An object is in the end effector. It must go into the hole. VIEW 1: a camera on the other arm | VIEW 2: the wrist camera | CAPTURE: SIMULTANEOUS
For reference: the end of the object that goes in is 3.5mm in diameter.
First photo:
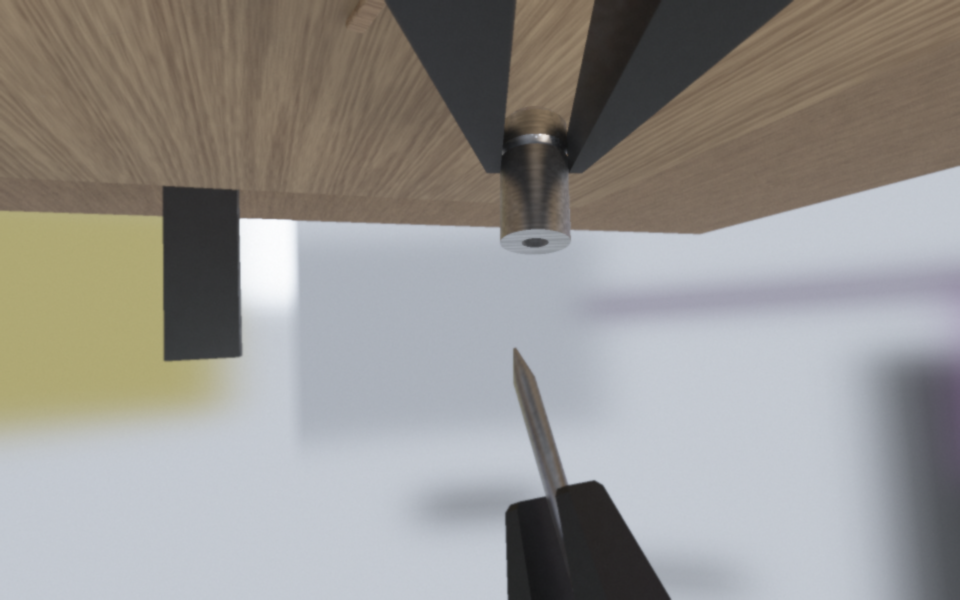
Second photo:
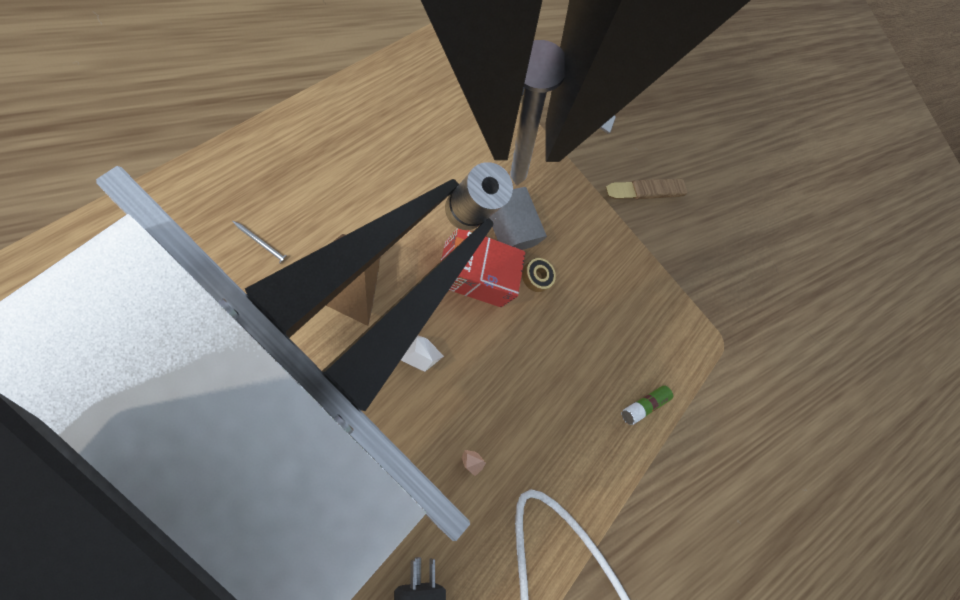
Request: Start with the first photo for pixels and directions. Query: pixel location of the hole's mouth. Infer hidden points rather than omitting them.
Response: [535, 242]
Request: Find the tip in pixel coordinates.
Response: [514, 348]
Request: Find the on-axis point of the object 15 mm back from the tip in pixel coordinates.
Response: [543, 443]
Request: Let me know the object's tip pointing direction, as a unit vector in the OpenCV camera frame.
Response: [-0.25, -0.88, 0.40]
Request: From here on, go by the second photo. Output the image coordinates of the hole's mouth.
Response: [490, 185]
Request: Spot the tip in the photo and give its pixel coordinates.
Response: [516, 184]
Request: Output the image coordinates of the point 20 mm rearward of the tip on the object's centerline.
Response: [525, 140]
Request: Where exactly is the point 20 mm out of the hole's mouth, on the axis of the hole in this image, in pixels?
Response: [520, 156]
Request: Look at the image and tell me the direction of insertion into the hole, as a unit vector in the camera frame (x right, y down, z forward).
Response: [-0.32, 0.13, 0.94]
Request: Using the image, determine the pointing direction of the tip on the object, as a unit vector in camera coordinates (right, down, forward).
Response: [-0.02, 0.20, 0.98]
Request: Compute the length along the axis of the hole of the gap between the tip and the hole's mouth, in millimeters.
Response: 19
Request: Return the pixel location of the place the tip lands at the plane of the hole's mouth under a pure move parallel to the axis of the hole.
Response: [488, 208]
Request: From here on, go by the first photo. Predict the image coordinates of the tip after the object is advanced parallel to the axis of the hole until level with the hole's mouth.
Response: [513, 232]
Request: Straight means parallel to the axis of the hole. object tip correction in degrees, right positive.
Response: 16
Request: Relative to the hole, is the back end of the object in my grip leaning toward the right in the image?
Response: Yes
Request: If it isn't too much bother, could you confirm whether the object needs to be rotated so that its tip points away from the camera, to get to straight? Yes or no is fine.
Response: No
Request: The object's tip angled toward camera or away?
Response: away
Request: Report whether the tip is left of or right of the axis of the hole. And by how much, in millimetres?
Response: 4 mm left
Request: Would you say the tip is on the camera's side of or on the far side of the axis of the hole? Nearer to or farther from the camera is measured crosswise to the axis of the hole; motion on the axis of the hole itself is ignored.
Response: Camera's side
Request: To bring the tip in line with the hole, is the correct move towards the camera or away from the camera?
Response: Away
